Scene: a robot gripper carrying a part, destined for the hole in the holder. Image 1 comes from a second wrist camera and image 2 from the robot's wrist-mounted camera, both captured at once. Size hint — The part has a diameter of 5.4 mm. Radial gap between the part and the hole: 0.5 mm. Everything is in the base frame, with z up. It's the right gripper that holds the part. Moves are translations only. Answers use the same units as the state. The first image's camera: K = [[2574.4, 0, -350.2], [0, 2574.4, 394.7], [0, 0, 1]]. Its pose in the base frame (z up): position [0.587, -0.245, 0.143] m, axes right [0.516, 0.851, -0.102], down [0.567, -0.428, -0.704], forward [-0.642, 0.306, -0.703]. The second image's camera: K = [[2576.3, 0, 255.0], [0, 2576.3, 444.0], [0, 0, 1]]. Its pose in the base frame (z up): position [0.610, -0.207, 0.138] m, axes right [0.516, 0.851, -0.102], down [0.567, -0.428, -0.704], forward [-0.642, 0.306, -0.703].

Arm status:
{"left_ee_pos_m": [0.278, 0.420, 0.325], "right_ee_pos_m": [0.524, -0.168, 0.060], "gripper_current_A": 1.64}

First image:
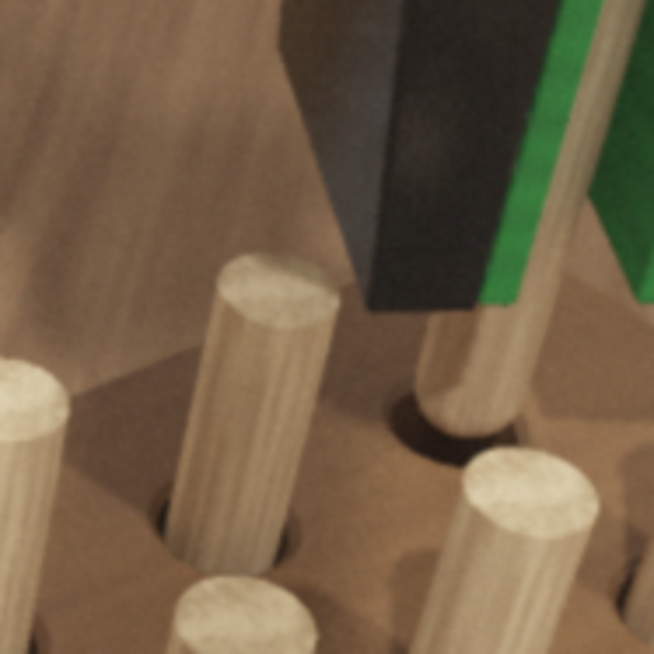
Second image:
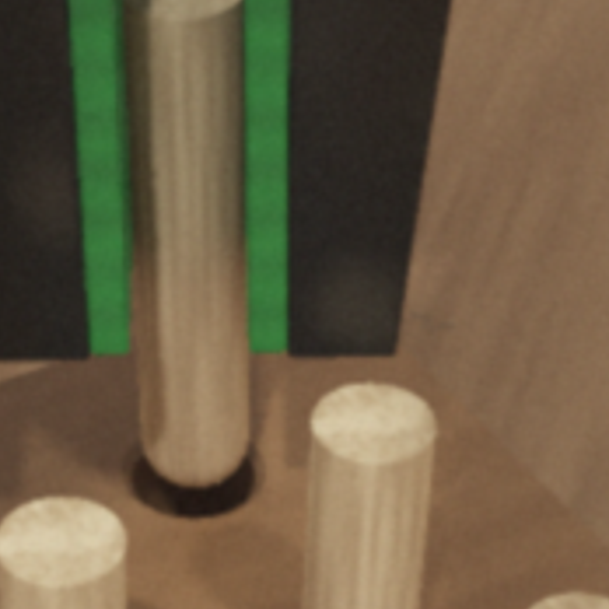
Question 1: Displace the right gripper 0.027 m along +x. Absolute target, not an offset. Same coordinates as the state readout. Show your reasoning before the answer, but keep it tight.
Now at [0.524, -0.168, 0.060]
Move by [0.027, 0.000, 0.000]
x: 0.524 + 0.027 = 0.551
y: -0.168 + 0.000 = -0.168
z: 0.060 + 0.000 = 0.060
Final answer: [0.551, -0.168, 0.060]
